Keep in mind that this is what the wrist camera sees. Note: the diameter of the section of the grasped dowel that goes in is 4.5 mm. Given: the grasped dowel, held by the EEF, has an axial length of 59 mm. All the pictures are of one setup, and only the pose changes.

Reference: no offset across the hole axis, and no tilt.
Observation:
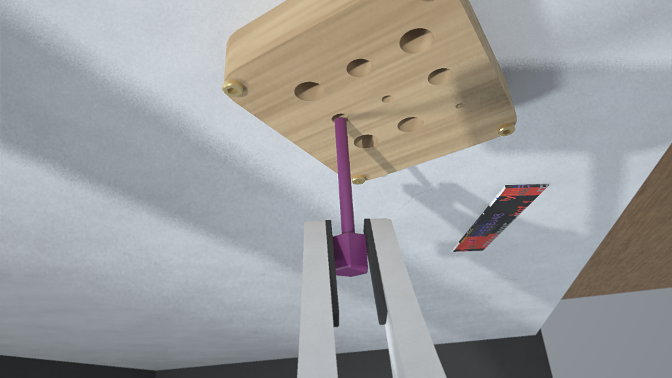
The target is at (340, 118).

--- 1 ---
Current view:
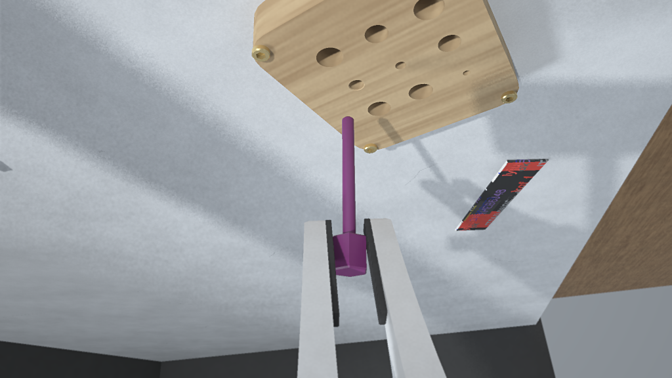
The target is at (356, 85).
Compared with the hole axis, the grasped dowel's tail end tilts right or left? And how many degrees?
Left, 3°
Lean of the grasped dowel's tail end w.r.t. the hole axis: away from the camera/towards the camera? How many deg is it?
0°
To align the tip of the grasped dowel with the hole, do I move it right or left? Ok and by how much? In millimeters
Right, 4.5 mm
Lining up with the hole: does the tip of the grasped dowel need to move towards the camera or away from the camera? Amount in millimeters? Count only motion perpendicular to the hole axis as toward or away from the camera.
Away, 7.1 mm
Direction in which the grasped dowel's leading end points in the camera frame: [0.00, -0.90, 0.43]

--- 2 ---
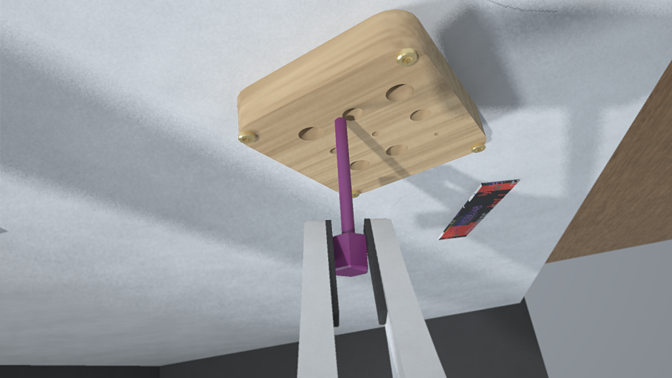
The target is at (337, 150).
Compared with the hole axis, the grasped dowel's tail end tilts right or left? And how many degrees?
Left, 4°
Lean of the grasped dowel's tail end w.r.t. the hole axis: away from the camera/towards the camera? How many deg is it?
Towards, 3°
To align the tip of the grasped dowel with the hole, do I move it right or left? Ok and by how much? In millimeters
Left, 3.2 mm
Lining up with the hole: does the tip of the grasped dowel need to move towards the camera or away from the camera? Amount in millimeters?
Away, 29.4 mm
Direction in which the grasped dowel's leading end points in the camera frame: [-0.06, -0.90, 0.44]

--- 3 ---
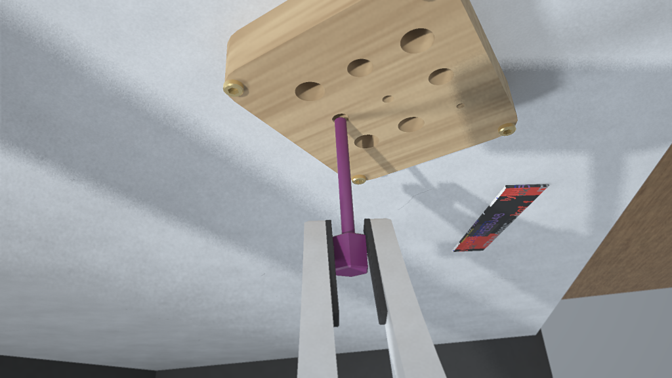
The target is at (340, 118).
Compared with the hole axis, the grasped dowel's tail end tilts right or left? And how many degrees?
0°
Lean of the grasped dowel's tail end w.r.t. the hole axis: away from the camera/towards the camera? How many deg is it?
0°
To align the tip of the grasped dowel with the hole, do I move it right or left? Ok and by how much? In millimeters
Right, 0.2 mm
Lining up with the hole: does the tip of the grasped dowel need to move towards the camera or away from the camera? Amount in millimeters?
0.0 mm
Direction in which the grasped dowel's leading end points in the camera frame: [-0.06, -0.90, 0.44]

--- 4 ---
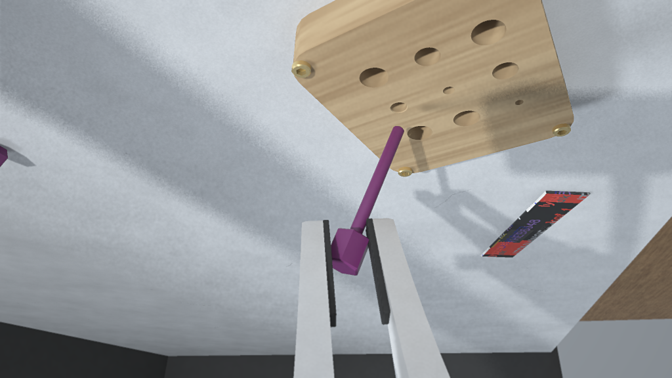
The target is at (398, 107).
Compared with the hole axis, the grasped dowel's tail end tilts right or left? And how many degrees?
Left, 20°
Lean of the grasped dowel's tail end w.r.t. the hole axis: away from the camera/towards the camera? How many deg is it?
Towards, 5°
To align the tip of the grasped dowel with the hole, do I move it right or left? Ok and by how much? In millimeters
Right, 0.2 mm
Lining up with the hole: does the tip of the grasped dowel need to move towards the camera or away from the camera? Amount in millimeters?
Towards, 1.2 mm
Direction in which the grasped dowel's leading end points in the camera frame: [0.38, -0.81, 0.45]

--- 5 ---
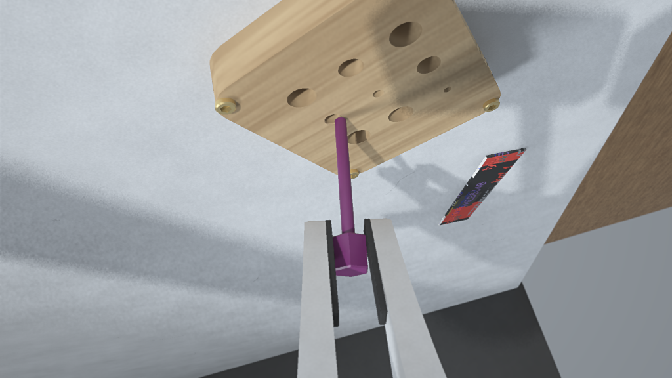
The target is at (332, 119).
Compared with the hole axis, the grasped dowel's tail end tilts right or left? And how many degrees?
Left, 10°
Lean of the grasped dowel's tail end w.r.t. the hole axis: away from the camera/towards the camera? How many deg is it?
Towards, 3°
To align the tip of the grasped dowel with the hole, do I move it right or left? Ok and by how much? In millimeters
Left, 2.7 mm
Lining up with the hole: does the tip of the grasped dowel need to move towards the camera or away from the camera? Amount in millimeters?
Towards, 0.7 mm
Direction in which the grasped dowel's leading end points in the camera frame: [-0.06, -0.90, 0.44]

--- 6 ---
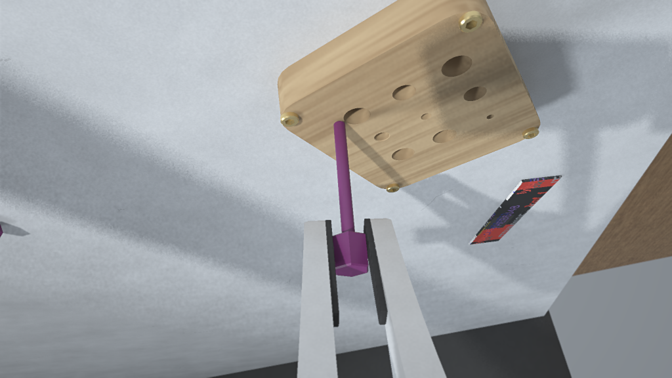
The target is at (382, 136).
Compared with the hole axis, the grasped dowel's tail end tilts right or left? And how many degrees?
Left, 4°
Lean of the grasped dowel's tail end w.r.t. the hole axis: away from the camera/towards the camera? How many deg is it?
Towards, 4°
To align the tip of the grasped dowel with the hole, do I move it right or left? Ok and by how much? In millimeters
Right, 15.4 mm
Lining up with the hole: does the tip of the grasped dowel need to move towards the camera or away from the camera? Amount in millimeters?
Away, 16.3 mm
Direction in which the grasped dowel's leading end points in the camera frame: [-0.06, -0.87, 0.49]
